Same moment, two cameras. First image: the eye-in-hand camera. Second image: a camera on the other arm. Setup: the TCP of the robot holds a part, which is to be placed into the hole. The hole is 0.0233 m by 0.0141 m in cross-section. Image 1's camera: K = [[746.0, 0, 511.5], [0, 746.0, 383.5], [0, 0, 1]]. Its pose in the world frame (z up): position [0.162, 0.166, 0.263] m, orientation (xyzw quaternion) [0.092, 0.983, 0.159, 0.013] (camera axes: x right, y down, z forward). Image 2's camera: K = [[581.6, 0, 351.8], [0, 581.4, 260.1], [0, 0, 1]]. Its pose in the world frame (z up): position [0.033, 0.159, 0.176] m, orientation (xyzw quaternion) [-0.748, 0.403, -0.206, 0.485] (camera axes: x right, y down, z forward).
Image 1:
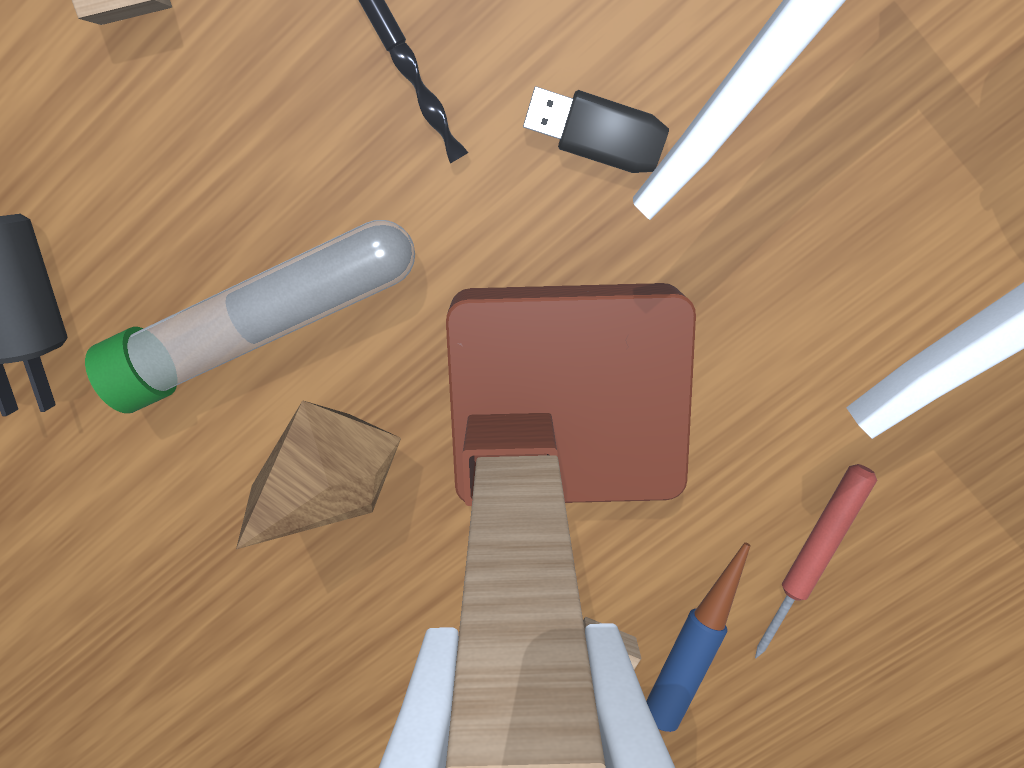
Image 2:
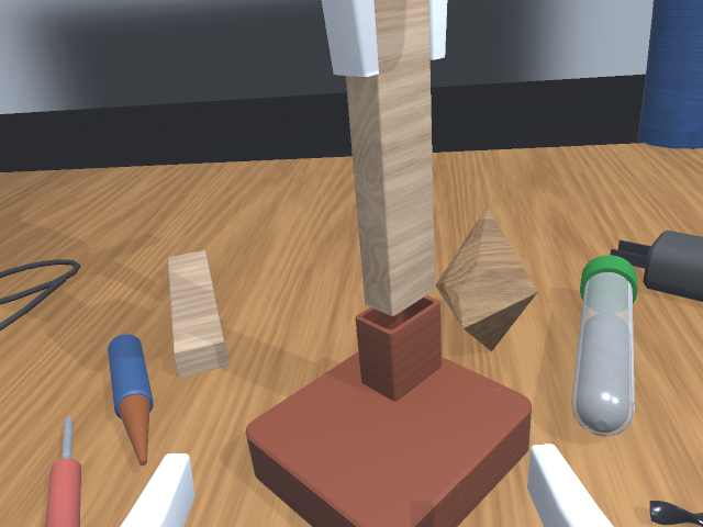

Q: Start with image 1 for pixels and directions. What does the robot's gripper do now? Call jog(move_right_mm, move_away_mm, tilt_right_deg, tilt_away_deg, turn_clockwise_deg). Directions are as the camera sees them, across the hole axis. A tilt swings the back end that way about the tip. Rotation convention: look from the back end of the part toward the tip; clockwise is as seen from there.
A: jog(-2.0, 3.2, 0, 0, 0)
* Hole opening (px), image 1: [510, 477]
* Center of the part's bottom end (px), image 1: [517, 478]
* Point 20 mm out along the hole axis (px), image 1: [510, 510]
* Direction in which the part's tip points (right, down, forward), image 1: [0.00, -0.31, 0.95]
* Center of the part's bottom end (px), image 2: [400, 296]
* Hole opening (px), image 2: [398, 309]
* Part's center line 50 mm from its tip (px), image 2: [392, 153]
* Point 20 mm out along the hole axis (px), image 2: [395, 258]
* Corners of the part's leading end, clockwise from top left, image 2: [363, 303], [407, 278], [436, 289], [392, 316]
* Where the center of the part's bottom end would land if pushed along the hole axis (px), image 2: [401, 314]
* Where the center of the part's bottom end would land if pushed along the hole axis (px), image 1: [517, 466]
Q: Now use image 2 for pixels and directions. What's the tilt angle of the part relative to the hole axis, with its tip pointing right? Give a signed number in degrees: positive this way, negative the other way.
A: 0
